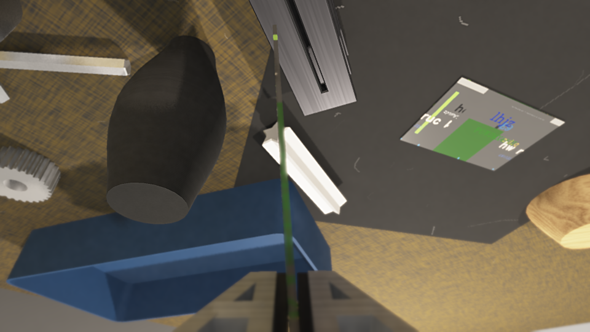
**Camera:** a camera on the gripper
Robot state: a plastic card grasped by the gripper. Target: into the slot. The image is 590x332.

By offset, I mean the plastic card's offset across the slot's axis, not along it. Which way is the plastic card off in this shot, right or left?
It's off to the left.
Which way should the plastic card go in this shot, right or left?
It should go right.
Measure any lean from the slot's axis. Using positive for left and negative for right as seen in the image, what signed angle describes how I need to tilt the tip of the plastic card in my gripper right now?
-3°
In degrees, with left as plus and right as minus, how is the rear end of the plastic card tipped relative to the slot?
-3°
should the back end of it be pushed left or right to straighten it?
left
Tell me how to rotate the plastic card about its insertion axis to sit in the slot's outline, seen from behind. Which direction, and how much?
Counterclockwise, 20 degrees
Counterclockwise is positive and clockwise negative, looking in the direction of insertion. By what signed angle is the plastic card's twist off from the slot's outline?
-20°
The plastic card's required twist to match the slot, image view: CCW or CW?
CCW
